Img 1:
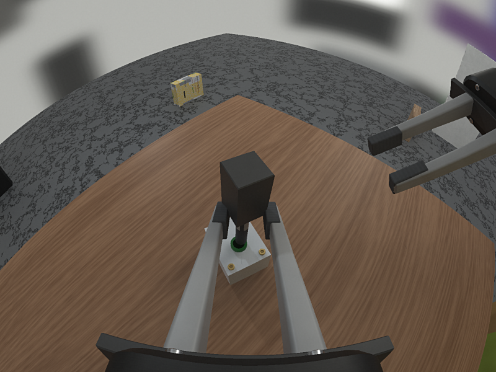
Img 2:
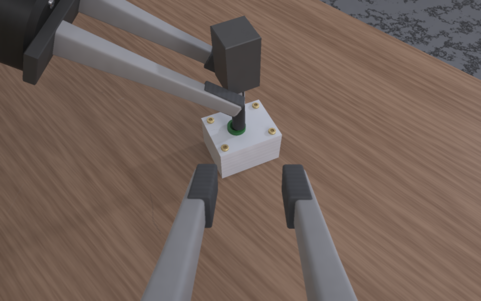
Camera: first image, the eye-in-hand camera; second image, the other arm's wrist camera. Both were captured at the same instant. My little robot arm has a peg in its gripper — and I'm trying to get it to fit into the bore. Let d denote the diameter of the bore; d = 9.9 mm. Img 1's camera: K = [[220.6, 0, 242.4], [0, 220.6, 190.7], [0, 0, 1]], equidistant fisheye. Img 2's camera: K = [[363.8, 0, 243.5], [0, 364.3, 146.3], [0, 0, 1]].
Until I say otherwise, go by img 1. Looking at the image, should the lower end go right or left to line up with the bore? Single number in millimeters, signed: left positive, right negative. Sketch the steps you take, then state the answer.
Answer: Lower end at (241, 239), bore at (238, 243)
Gap along the axis ≈ 2.7 mm
Pushed straight in, it lands at (241, 241)
Its miss has a component of 2.4 px right
Scale that way ≈ 1.21 px/mm
Offset = 2.4 / 1.21 = 2.0 mm
Answer: 2.0
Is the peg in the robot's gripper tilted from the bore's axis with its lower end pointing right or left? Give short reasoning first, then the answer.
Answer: Lower end at (241, 239)
50 mm back along its center line: (243, 204)
If it were straight, that would be at (239, 203)
The difference has a component of 4.0 px right
At about 1.59 px/mm, that's 4.0 / 1.59 = 2.5 mm
Its tail end leans asin(2.5 / 50) = 3° that way, so its lower end points left
Answer: left
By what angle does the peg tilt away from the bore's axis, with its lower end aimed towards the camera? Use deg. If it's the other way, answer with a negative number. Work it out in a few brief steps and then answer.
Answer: If it were straight, the peg would be seen about 27° from end-on
It's seen about 26° from end-on
Its tail end leans 27 - 26 = 1° towards the camera, so its lower end points away from the camera
Answer: -1
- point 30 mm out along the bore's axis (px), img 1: (237, 224)
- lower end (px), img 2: (238, 125)
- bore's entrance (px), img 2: (236, 125)
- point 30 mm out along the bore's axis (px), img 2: (236, 96)
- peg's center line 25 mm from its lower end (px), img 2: (238, 102)
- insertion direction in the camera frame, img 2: [-0.01, 0.60, 0.80]
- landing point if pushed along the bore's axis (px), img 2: (238, 127)
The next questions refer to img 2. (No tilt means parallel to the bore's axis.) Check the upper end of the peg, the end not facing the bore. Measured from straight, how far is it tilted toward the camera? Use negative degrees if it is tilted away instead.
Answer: 3°
